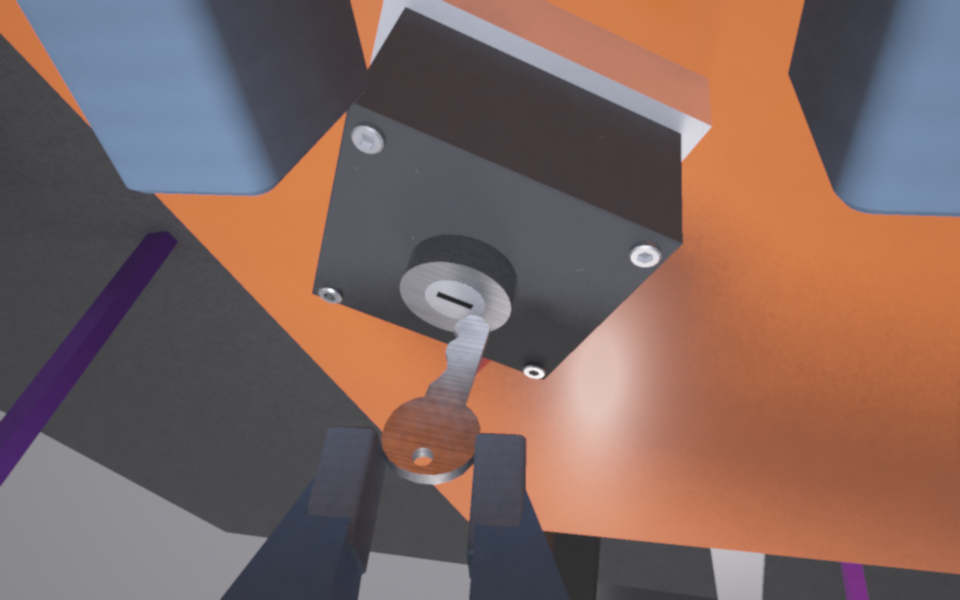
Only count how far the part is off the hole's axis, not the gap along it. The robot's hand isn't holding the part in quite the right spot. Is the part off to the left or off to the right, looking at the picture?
It's off to the right.
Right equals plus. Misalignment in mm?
6 mm
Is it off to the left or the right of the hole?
right
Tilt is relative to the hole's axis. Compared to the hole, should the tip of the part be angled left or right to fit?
Left.
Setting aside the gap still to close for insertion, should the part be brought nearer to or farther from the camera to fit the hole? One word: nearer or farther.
nearer
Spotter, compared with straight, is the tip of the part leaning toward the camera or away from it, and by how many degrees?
Away from the camera, 13°
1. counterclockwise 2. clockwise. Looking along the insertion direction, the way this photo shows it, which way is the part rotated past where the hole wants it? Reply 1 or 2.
1
